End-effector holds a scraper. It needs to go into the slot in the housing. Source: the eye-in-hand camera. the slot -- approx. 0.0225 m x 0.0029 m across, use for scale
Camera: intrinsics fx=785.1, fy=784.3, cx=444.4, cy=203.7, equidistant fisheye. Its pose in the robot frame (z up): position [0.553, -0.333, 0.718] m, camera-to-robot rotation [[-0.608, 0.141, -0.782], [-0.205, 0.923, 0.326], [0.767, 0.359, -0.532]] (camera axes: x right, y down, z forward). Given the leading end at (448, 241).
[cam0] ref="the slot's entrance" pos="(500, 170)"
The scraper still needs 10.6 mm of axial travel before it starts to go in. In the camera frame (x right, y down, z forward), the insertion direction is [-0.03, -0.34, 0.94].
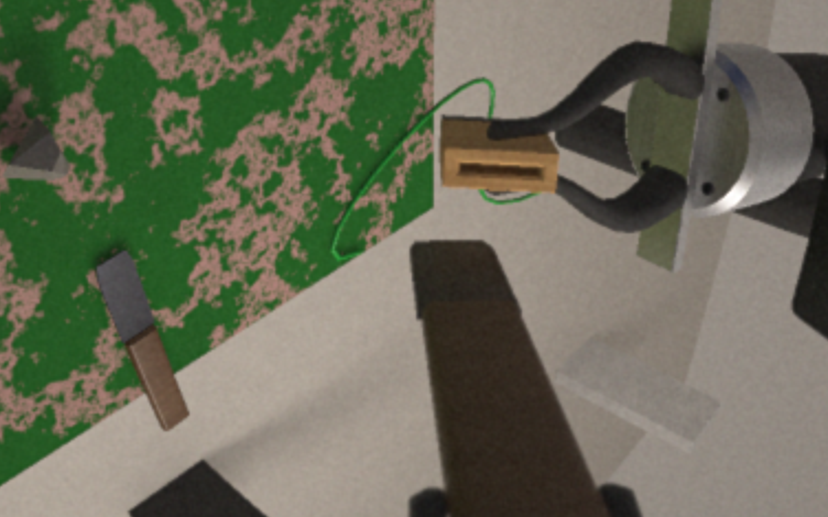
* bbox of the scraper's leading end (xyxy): [415, 239, 482, 243]
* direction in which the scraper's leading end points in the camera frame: [-0.08, -0.25, 0.96]
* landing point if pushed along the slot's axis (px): (447, 227)
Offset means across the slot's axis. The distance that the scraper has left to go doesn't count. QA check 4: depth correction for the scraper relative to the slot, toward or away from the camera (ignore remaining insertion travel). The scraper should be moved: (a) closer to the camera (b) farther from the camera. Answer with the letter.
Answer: a
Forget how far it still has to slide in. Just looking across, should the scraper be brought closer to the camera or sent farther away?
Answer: closer
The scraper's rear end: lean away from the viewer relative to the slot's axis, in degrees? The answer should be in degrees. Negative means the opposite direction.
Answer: -4
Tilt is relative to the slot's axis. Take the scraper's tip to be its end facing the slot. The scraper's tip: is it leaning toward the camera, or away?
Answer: away
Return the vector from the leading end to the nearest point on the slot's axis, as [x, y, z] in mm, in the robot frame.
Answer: [-6.8, -18.8, 8.2]
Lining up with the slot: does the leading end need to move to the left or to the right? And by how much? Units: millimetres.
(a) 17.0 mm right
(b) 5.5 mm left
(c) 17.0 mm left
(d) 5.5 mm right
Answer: a
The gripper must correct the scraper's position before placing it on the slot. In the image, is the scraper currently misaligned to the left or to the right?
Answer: To the left
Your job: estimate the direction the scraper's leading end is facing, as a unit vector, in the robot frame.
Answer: [-0.74, 0.10, -0.66]
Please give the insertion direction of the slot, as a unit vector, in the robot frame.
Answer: [-0.77, 0.00, -0.64]
